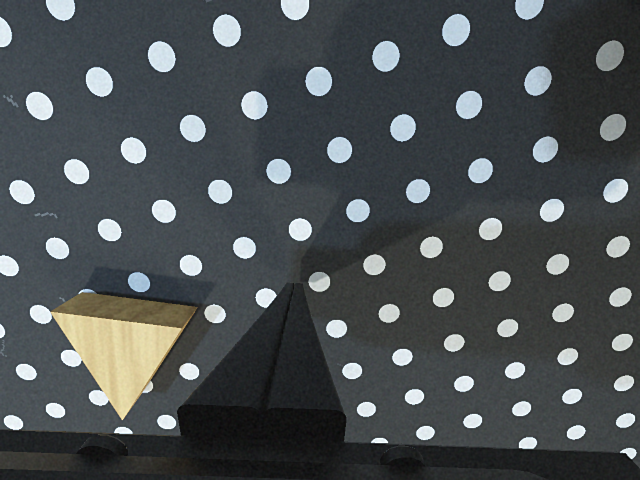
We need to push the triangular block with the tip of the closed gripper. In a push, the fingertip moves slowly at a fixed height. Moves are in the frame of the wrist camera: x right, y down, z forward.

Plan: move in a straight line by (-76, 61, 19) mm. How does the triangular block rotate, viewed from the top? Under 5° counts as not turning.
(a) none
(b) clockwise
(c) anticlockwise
a
